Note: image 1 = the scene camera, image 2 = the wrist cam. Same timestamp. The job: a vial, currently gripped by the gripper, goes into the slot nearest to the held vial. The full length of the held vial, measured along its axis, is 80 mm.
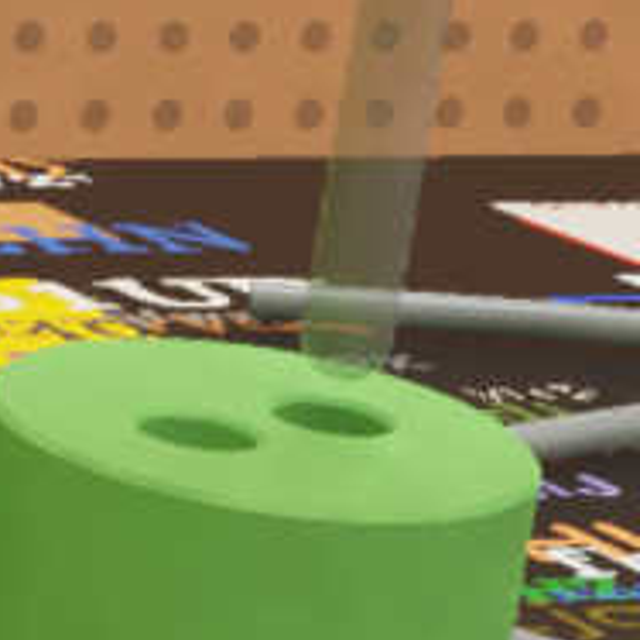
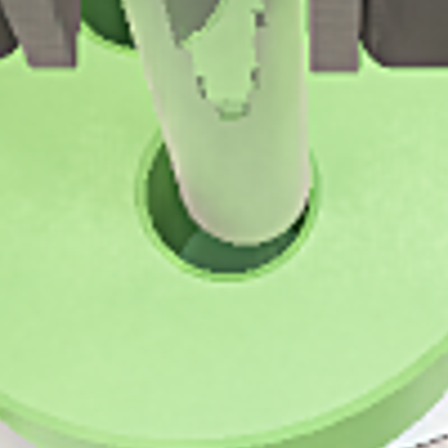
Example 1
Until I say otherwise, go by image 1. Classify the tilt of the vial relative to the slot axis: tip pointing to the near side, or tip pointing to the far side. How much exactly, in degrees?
0°
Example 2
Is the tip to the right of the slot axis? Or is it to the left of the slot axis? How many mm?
0 mm
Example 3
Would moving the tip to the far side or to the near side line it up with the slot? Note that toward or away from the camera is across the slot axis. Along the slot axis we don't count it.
Near side
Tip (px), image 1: (339, 377)
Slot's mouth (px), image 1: (331, 415)
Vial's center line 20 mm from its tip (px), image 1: (372, 184)
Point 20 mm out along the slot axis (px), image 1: (364, 221)
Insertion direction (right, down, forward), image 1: [-0.10, 0.95, 0.31]
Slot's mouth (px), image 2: (227, 190)
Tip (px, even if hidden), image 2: (247, 193)
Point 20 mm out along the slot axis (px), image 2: (214, 121)
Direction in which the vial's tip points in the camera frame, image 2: [-0.02, 0.13, 0.99]
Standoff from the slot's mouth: 3 mm
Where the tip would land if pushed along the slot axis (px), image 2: (249, 203)
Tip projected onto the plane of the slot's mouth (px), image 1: (334, 410)
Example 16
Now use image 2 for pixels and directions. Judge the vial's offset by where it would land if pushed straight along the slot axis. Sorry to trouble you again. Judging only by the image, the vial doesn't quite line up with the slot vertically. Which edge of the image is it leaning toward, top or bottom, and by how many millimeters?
Bottom, 1 mm
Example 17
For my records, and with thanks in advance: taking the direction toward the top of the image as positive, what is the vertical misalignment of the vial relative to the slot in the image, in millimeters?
-1 mm
